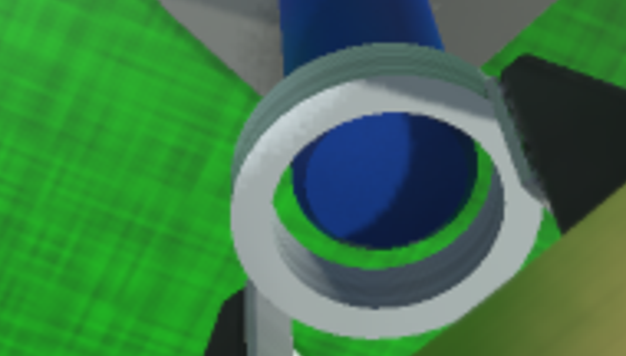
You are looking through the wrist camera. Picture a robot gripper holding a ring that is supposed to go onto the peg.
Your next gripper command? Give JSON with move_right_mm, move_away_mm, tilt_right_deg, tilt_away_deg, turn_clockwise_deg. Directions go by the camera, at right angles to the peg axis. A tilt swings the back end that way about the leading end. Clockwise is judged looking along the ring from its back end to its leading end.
{"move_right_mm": 0.5, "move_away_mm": 0.7, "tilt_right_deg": 0, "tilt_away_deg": 0, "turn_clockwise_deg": 0}
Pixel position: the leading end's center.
[381, 176]
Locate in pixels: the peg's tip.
[386, 179]
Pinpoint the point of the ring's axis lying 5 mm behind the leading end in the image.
[385, 199]
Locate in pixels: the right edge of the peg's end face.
[466, 163]
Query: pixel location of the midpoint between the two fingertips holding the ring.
[383, 197]
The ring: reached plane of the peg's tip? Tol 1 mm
yes
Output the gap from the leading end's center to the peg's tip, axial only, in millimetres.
0.2
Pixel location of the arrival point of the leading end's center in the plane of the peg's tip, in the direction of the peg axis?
[381, 175]
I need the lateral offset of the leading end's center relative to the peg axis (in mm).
0.9
